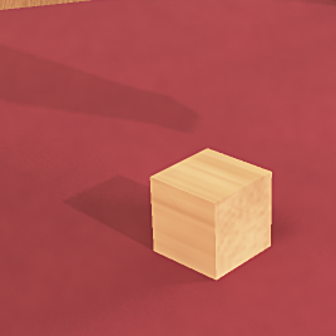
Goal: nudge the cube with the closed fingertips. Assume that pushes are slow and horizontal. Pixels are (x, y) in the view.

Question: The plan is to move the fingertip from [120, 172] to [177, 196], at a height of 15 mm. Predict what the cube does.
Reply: It slides, and turns counterclockwise by about 30° (seen from above).
